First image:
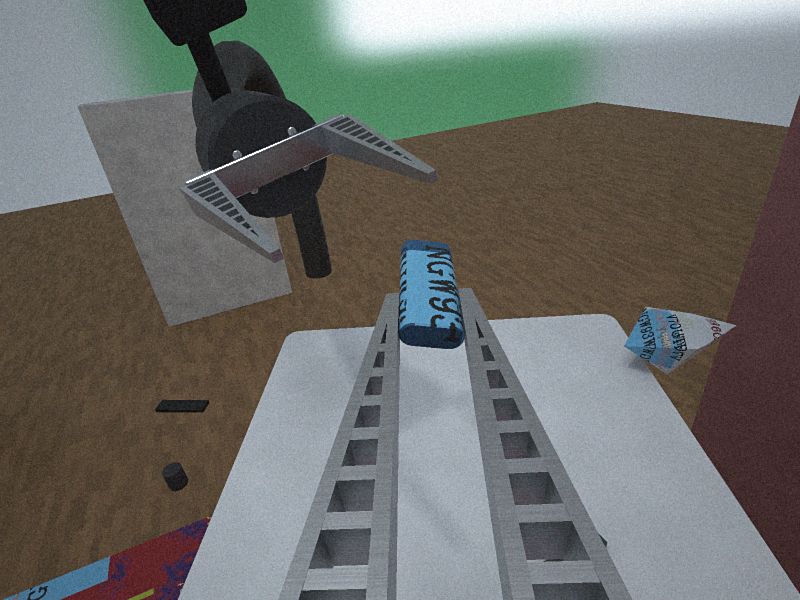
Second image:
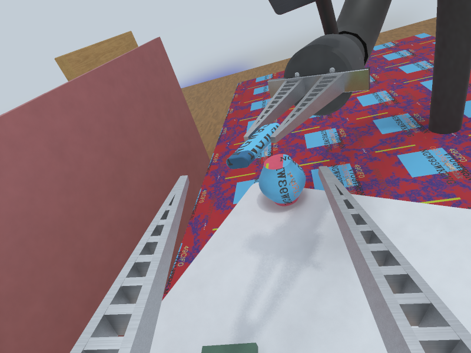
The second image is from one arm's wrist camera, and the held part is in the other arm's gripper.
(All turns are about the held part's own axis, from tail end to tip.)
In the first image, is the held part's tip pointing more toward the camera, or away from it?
Away

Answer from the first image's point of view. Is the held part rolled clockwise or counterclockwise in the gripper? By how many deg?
Clockwise, 11°
